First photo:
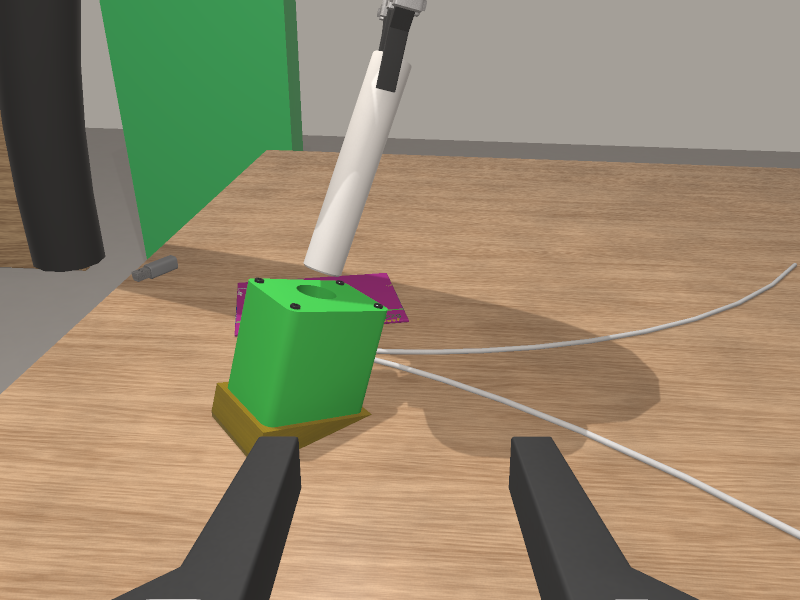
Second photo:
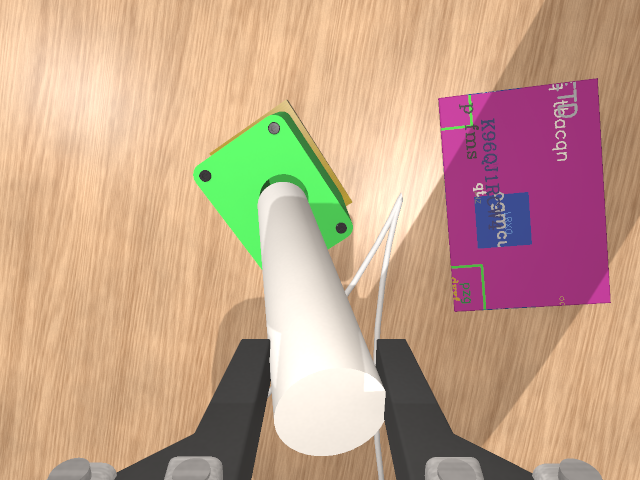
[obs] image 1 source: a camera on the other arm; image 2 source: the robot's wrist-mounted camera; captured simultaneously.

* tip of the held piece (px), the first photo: (321, 270)
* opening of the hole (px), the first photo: (316, 291)
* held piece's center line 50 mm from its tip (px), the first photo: (351, 180)
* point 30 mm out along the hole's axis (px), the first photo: (328, 238)
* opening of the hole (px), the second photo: (284, 198)
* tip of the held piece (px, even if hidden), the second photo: (282, 205)
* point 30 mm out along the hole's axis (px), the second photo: (279, 215)
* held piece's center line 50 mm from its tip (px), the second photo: (295, 257)
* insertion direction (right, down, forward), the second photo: [-0.03, -0.31, 0.95]
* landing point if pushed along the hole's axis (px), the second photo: (284, 199)
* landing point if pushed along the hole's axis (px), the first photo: (316, 291)

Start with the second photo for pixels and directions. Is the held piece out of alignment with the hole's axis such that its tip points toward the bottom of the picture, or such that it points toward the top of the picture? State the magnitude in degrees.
up, 6 deg

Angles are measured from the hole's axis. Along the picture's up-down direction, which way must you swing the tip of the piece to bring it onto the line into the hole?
Downward

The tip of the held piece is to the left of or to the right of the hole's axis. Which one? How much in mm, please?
0 mm
